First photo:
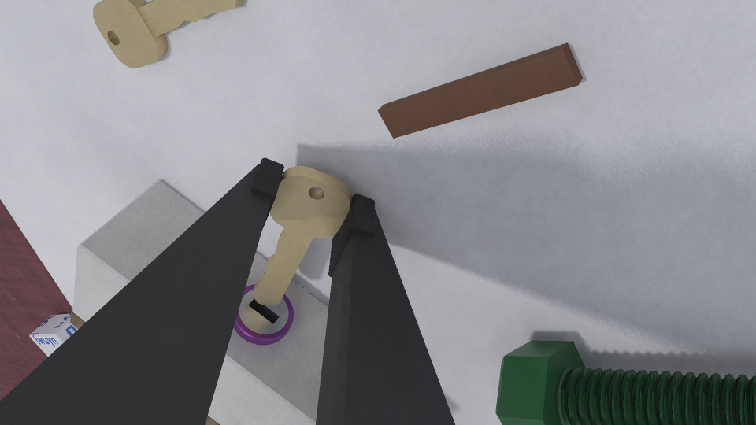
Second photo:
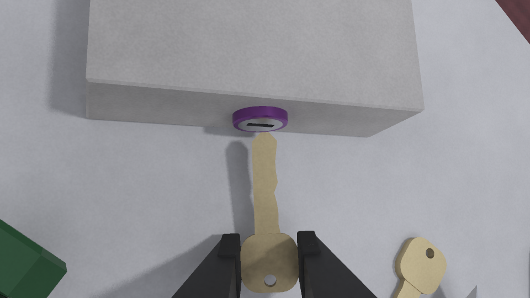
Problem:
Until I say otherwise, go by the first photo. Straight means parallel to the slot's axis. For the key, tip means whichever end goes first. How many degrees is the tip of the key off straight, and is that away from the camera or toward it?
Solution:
9°, toward the camera
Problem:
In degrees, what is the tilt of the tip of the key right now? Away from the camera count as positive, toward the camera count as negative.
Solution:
-9°
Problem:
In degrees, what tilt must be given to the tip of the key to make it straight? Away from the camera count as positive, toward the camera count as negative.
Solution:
+9°
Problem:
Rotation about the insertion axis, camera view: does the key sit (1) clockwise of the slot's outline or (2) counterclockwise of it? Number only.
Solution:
2
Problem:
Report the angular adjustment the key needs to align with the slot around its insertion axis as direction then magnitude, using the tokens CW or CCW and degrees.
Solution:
CW 20
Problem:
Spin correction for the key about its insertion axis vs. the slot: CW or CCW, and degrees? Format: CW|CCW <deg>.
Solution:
CW 20
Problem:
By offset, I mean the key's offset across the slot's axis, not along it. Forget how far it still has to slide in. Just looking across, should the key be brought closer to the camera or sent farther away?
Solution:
closer
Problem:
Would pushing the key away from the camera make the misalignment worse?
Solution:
Yes
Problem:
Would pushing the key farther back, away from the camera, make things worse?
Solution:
Yes
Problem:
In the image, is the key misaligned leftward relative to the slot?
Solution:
Yes
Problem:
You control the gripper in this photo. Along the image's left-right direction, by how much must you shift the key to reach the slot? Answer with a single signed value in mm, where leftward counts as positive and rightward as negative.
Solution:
-1.6 mm
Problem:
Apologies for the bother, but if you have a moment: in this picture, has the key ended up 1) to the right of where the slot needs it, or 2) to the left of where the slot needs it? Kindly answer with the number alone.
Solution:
2
